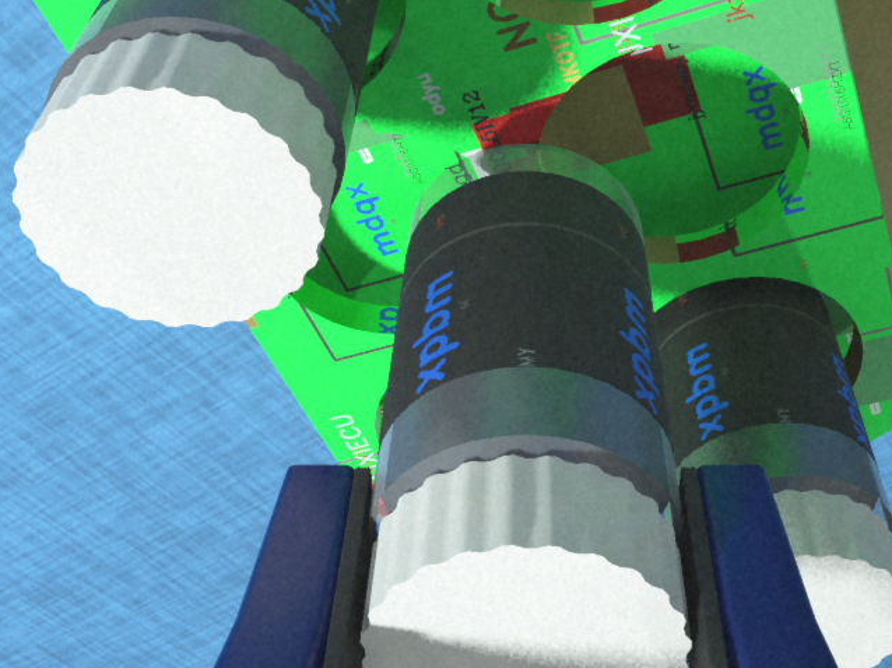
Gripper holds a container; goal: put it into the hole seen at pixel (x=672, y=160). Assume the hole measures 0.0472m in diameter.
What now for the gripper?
Swing the container's tail end 2.8° away from the camera, pivoting on its leading end. Move the container 25.9 mm right. Then push it straight in.

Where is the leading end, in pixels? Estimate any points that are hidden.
(525, 234)

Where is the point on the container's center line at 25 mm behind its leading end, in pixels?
(525, 337)

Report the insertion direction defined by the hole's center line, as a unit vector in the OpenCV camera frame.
[-0.01, -0.57, 0.82]

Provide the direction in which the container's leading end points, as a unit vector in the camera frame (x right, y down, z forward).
[0.00, -0.53, 0.85]

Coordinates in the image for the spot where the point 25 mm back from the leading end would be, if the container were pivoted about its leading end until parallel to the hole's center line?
(527, 343)

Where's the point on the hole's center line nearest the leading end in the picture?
(683, 215)

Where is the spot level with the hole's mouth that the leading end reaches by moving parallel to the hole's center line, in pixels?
(525, 178)
